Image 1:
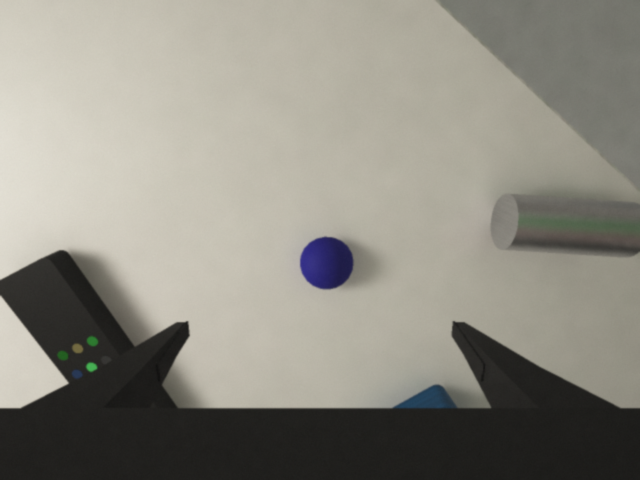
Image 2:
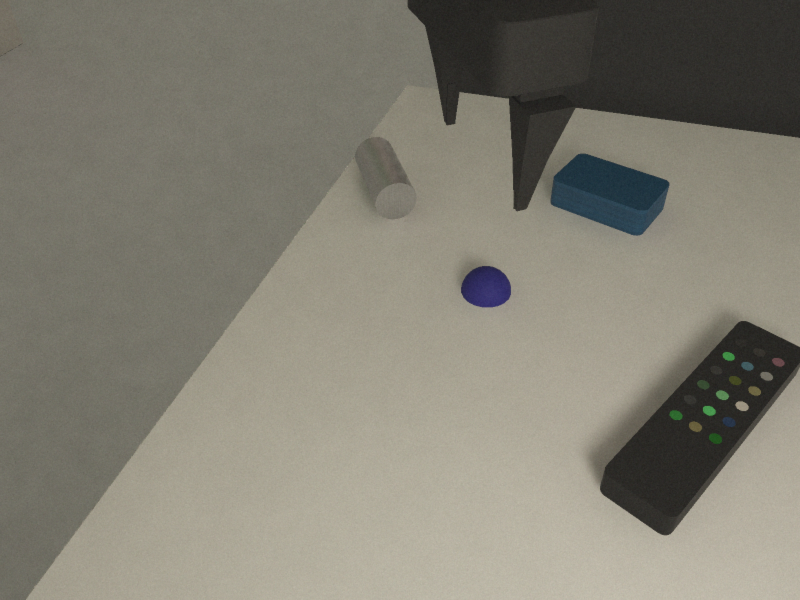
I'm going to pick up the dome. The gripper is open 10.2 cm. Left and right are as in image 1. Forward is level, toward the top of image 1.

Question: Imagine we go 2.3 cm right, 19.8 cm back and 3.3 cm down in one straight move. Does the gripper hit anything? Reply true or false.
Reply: false
